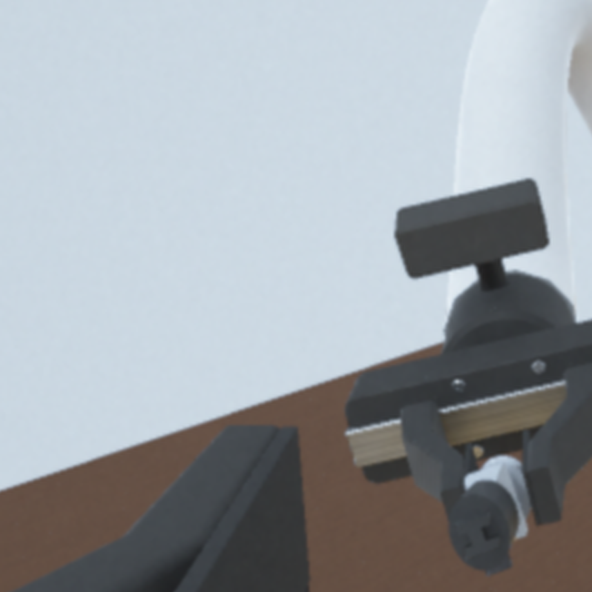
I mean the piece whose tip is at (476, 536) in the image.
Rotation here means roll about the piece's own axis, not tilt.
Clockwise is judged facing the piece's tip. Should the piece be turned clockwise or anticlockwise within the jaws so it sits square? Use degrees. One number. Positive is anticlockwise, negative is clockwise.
-6.3
